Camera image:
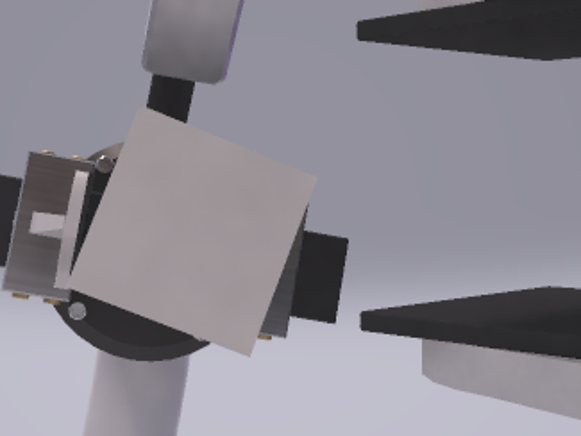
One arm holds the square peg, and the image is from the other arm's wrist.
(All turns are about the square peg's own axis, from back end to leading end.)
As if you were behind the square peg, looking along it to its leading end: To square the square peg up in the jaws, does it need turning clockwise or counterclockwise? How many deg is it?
11.3° clockwise
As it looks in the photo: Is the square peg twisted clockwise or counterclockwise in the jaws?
Clockwise
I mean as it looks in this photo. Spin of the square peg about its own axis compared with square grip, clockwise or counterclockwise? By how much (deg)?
11.3° clockwise
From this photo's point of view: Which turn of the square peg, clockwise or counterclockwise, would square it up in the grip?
Counterclockwise
